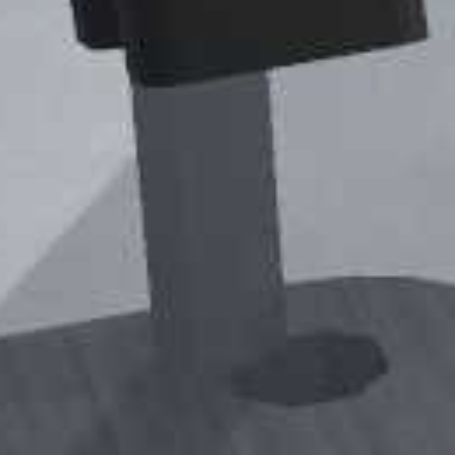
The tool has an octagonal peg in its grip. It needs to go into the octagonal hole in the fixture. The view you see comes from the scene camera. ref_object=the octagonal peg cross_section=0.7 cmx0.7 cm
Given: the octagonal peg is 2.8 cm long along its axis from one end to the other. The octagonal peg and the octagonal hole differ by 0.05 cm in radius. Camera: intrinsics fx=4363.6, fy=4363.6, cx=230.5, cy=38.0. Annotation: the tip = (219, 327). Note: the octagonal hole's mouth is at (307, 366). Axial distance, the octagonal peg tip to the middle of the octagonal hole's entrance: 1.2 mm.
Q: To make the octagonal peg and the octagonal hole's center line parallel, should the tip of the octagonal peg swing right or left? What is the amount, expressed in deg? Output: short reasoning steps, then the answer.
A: Tip at (219, 327)
10 mm back along its center line: (206, 172)
If it were straight, that would be at (199, 155)
The difference has a component of 5.7 px right
At about 19.45 px/mm, that's 5.7 / 19.45 = 0.3 mm
Its tail end leans asin(0.3 / 10) = 2° that way, so its tip points left
Answer: 2° right

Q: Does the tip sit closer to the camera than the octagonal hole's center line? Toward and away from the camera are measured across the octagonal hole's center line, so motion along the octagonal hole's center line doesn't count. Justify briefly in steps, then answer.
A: Tip at (219, 327), octagonal hole at (307, 366)
Gap along the axis ≈ 1.2 mm
Pushed straight in, it lands at (221, 348)
Its miss has a component of 27.0 px farther from the camera
Scale that way ≈ 8.82 px/mm
Offset = 27.0 / 8.82 = 3.1 mm
Answer: No

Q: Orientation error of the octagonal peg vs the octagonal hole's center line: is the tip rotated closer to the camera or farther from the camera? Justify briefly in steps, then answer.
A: Tip at (219, 327)
10 mm back along its center line: (206, 172)
If it were straight, that would be at (199, 155)
The difference has a component of 14.2 px closer to the camera
At about 8.15 px/mm, that's 14.2 / 8.15 = 1.7 mm
Its tail end leans asin(1.7 / 10) = 10° that way, so its tip points farther from the camera
Answer: Farther
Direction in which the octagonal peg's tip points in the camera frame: [0.06, 0.83, 0.55]
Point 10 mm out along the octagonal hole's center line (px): (288, 193)
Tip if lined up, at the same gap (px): (304, 345)
